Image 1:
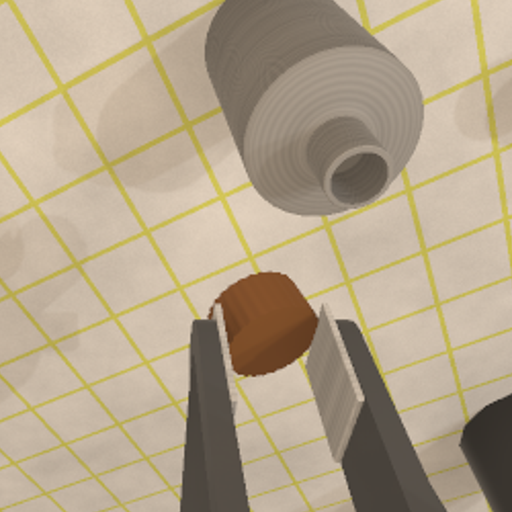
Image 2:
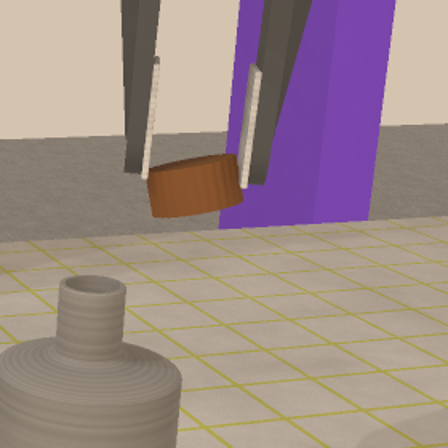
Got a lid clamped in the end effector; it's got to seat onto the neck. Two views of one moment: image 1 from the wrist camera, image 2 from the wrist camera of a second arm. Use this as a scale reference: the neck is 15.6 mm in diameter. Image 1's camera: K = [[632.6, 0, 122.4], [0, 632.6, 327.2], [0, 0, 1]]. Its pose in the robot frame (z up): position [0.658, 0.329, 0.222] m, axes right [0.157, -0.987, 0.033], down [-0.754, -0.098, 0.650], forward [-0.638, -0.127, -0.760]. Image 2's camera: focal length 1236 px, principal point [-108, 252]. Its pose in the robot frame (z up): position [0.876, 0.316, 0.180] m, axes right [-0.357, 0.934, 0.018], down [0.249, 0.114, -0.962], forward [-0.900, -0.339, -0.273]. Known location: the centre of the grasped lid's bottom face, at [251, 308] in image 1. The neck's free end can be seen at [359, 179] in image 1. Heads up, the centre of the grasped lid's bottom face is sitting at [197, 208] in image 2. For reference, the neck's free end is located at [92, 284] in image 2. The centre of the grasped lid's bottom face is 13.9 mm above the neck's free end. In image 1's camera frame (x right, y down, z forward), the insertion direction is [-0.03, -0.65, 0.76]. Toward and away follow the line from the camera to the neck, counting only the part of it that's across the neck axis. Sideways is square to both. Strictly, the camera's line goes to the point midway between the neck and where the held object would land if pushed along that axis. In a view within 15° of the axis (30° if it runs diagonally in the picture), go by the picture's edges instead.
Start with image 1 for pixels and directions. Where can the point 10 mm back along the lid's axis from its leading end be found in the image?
[270, 338]
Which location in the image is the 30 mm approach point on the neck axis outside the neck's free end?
[410, 254]
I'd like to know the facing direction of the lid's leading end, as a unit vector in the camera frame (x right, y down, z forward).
[-0.28, -0.70, 0.66]
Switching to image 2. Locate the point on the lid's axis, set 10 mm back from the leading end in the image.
[190, 168]
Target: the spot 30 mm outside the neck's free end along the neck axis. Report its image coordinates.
[100, 157]
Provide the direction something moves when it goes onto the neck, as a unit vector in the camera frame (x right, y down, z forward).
[-0.02, 0.96, 0.27]
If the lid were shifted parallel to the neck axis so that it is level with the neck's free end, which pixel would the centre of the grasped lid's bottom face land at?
[192, 262]
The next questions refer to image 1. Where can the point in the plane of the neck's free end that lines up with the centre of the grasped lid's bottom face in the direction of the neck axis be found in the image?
[241, 273]
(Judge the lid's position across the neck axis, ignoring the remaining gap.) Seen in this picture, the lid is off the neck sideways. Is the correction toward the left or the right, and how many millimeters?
Toward the right, 32.8 mm
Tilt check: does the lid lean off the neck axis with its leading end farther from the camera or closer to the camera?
closer
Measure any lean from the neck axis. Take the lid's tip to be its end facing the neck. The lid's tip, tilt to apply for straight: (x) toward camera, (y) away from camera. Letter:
y
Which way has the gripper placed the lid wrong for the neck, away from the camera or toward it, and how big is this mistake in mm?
Away from the camera, 10.2 mm.
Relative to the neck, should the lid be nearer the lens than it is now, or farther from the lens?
Nearer
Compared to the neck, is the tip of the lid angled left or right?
Left.
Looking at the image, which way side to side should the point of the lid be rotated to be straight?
Right
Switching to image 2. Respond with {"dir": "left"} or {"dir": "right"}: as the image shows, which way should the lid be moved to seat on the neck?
{"dir": "left"}
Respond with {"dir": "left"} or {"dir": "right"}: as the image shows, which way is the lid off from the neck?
{"dir": "right"}
